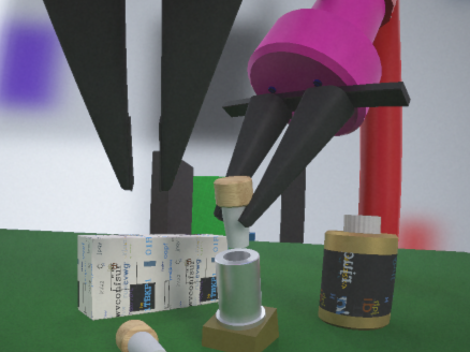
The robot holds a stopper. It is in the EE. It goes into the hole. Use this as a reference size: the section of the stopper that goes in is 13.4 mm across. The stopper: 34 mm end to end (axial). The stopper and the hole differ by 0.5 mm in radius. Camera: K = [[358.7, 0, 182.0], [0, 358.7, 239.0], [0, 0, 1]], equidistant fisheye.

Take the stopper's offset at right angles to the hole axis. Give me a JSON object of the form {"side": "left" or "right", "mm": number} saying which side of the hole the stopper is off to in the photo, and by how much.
{"side": "right", "mm": 1}
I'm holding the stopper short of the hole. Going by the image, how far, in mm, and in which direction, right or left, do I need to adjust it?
1 mm, left
